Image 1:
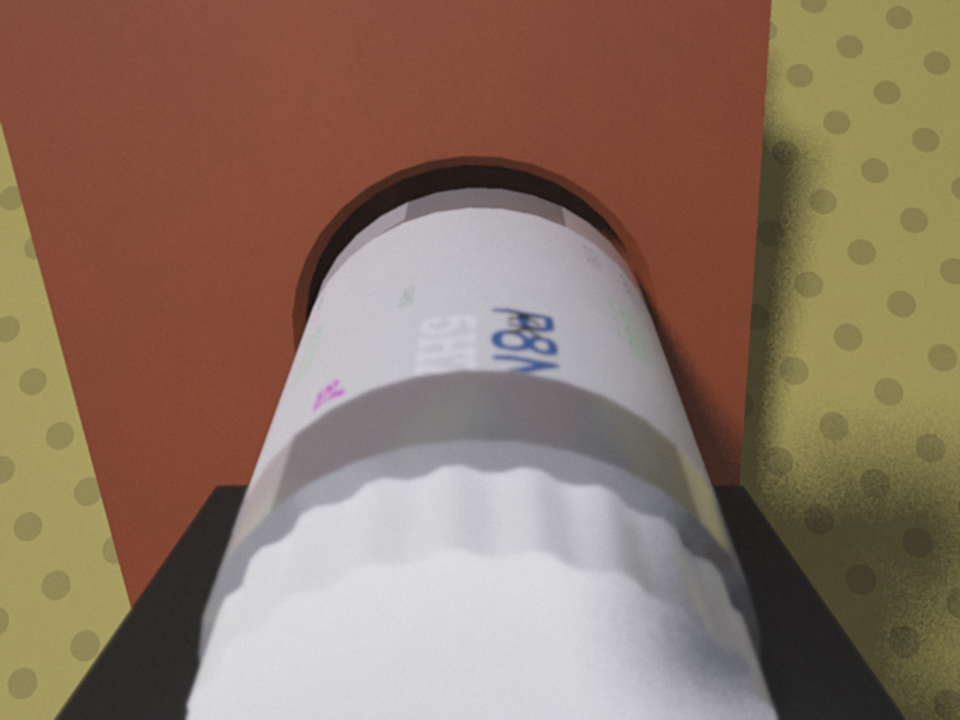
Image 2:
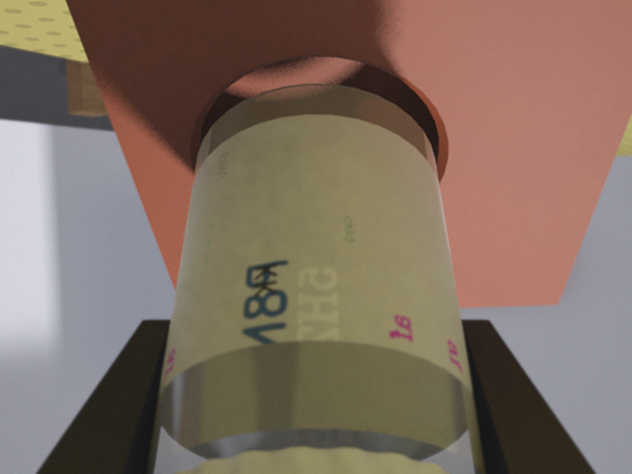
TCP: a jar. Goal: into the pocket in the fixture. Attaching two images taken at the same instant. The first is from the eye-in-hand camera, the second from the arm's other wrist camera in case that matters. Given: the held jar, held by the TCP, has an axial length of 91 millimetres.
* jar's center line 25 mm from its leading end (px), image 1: [480, 421]
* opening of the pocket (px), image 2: [319, 162]
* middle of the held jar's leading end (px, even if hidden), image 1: [480, 347]
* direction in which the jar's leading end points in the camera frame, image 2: [0.00, -0.77, 0.64]
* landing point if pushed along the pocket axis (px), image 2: [315, 161]
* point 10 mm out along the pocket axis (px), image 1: [475, 361]
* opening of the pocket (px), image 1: [475, 335]
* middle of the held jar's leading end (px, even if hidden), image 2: [315, 173]
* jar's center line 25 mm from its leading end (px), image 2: [315, 255]
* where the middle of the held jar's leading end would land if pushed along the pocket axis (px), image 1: [480, 336]
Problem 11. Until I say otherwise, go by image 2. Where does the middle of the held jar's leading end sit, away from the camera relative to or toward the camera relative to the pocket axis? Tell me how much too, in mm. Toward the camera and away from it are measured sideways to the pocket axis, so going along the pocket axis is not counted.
0.3 mm toward
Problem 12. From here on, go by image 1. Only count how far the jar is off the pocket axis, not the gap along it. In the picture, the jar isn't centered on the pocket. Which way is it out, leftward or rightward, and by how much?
Rightward, 0.8 mm
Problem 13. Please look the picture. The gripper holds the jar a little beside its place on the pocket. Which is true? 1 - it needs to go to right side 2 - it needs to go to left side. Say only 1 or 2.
2
